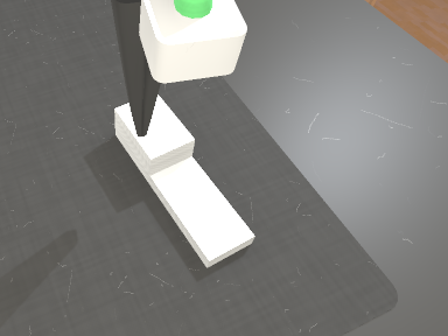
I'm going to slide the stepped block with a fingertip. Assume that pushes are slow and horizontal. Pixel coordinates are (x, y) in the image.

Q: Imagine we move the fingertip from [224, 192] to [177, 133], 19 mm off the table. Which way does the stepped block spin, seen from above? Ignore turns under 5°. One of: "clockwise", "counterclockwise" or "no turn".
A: counterclockwise
